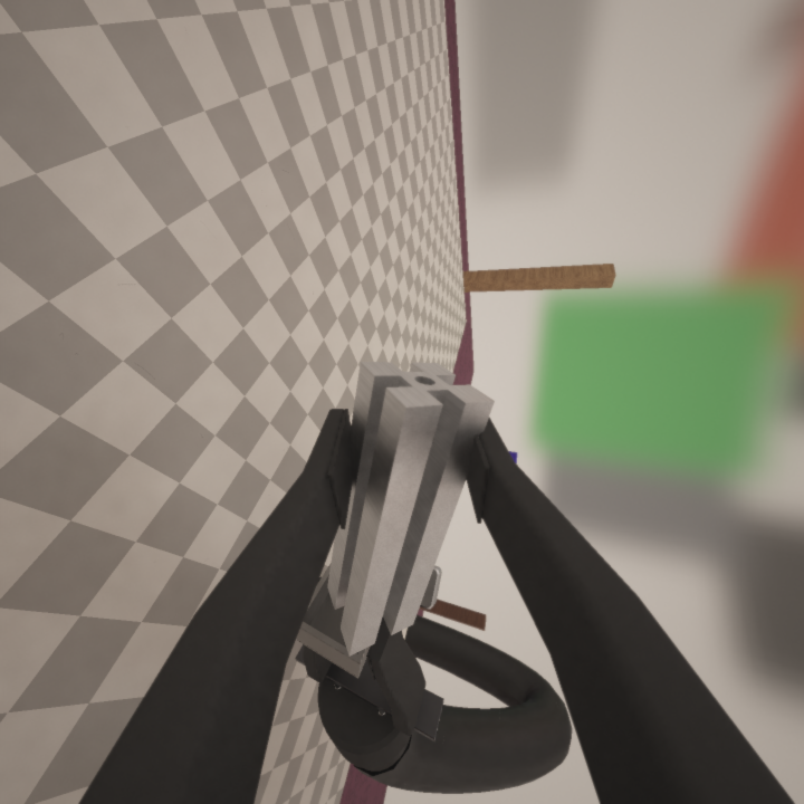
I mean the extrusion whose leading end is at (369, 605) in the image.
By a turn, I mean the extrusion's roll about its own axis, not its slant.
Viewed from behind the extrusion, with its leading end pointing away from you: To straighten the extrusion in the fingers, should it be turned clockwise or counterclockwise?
Clockwise
